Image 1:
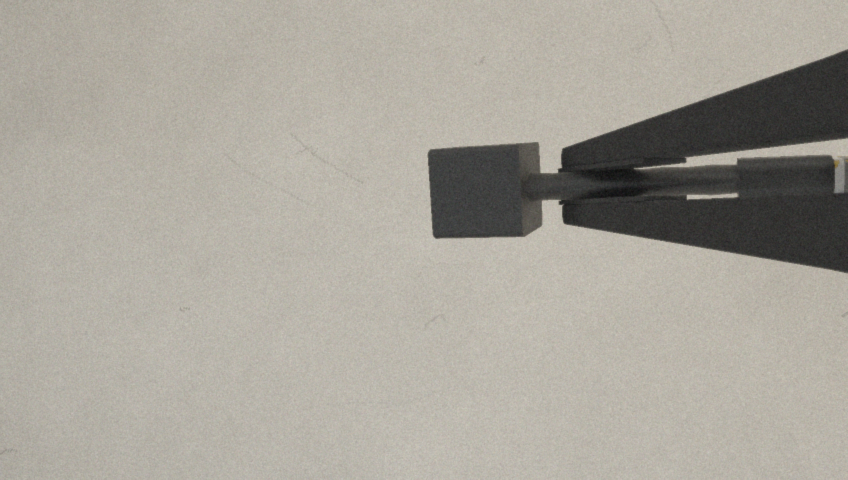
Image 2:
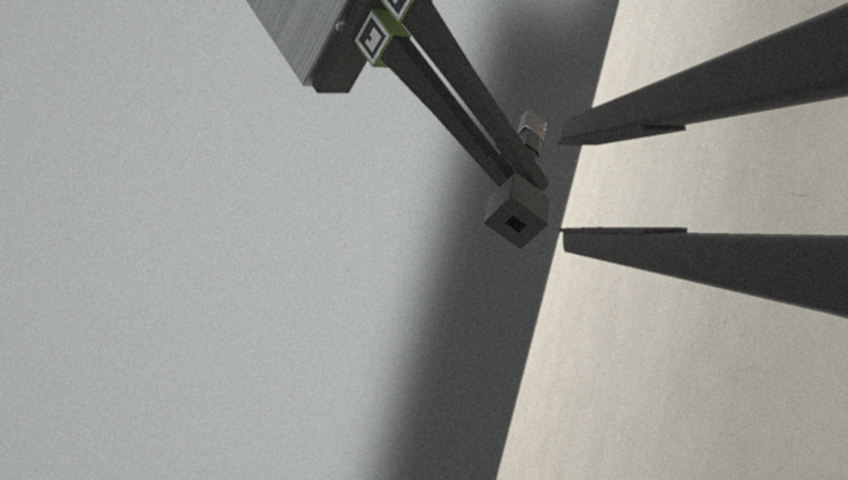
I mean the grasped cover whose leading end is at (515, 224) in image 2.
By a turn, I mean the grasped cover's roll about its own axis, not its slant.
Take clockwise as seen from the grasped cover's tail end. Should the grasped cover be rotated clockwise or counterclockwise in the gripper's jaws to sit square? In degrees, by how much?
6° clockwise
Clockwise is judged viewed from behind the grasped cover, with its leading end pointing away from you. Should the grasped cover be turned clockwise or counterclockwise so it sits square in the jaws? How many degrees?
6° clockwise
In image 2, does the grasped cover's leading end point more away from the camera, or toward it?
Toward
